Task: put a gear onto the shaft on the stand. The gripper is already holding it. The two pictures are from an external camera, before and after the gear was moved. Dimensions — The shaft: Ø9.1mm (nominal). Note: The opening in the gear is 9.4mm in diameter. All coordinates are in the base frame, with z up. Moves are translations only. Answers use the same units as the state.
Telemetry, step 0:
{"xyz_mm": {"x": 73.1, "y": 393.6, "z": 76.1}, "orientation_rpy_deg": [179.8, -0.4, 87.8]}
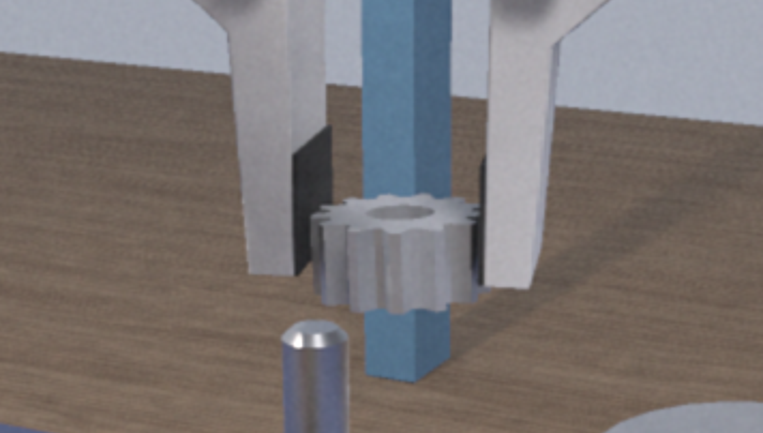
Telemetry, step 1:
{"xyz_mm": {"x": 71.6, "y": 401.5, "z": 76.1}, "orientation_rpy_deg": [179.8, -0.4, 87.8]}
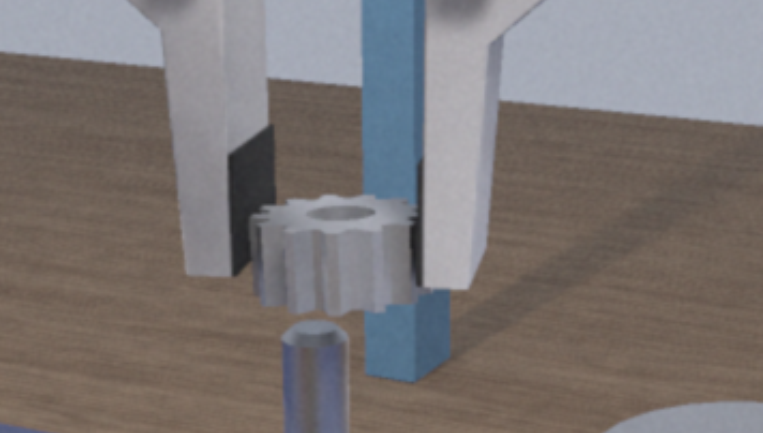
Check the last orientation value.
[179.8, -0.4, 87.8]
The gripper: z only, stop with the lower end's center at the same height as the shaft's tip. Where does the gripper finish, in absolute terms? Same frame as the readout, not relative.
{"x": 71.6, "y": 401.5, "z": 70.9}
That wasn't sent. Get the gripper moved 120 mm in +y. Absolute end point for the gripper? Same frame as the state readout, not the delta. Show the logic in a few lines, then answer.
Now at {"x": 71.6, "y": 401.5, "z": 76.1}
Move by {"x": 0.0, "y": 120.0, "z": 0.0}
x: 71.6 + 0.0 = 71.6
y: 401.5 + 120.0 = 521.5
z: 76.1 + 0.0 = 76.1
=> {"x": 71.6, "y": 521.5, "z": 76.1}
